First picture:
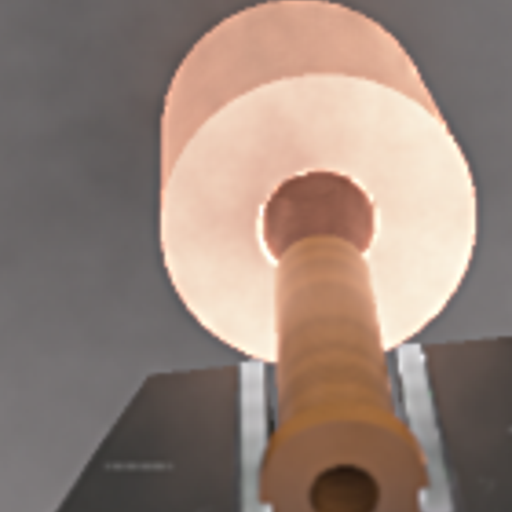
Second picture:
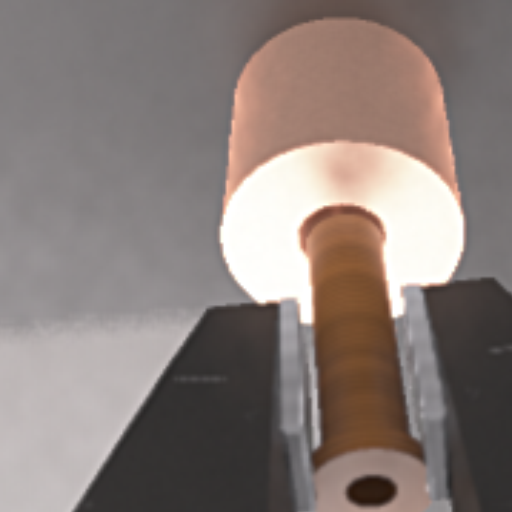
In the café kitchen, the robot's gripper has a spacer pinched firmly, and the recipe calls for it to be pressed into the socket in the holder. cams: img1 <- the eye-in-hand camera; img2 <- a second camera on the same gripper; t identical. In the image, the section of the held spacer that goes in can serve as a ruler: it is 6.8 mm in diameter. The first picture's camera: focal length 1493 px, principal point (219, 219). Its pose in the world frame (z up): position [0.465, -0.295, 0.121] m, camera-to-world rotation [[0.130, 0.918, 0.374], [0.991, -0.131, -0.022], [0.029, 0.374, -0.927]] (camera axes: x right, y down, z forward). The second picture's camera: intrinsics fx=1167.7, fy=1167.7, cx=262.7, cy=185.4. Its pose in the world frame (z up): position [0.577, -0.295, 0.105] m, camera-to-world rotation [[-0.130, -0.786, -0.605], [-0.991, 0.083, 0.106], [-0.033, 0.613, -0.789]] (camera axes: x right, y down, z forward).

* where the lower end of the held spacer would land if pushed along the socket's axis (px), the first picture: (317, 259)
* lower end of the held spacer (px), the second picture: (344, 243)
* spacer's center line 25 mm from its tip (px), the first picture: (342, 471)
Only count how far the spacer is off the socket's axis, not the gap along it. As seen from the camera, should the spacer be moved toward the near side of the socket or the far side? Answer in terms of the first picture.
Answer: near
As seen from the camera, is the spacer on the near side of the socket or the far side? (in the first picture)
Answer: far
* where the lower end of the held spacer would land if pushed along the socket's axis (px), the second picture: (343, 218)
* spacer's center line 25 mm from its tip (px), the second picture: (368, 465)
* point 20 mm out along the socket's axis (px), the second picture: (347, 401)
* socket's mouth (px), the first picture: (318, 226)
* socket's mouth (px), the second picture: (342, 239)
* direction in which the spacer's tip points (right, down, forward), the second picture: [-0.02, -0.61, 0.79]
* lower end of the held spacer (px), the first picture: (321, 279)
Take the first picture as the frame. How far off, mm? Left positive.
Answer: 0.6 mm
